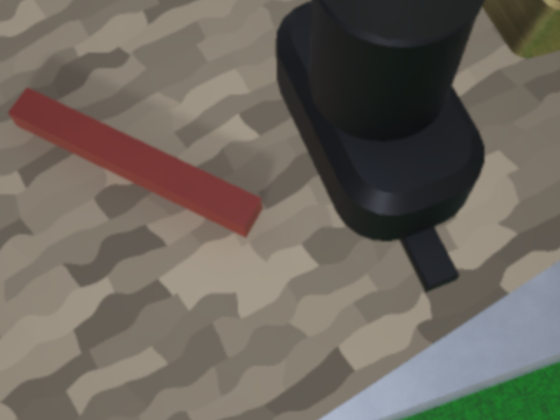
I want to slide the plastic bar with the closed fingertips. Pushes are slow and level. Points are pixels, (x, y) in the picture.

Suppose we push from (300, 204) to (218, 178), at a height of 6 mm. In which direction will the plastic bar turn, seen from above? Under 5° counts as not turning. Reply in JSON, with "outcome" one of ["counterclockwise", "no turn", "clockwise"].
{"outcome": "no turn"}
